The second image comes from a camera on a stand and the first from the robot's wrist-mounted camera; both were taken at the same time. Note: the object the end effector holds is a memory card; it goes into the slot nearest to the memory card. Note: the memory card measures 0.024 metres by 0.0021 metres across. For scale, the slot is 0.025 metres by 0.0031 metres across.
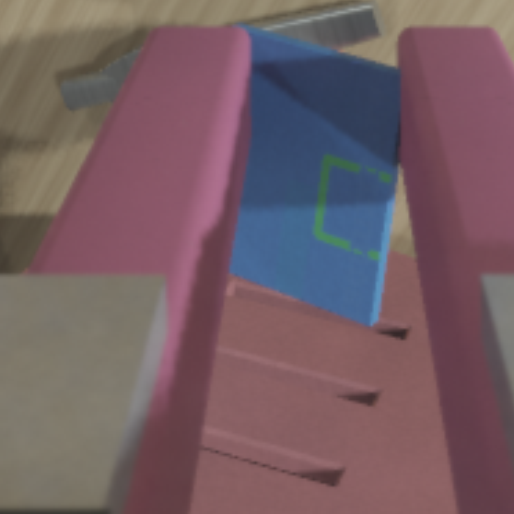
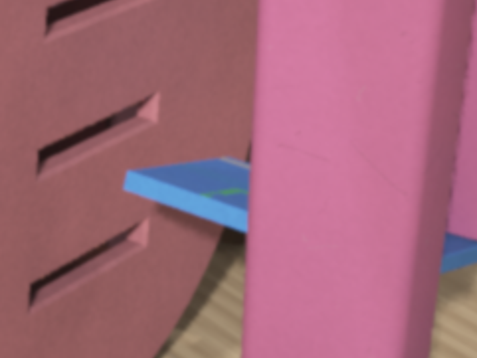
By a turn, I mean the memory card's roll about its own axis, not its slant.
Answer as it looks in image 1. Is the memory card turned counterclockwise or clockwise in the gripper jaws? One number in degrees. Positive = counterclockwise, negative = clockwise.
-29.1
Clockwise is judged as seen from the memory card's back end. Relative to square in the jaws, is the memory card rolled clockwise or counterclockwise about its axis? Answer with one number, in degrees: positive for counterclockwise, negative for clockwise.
-29.1
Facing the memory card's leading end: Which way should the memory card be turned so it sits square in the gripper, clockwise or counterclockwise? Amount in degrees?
29.1° clockwise
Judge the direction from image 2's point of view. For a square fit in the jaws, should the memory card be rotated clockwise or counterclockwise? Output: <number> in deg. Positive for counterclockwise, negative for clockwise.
29.1
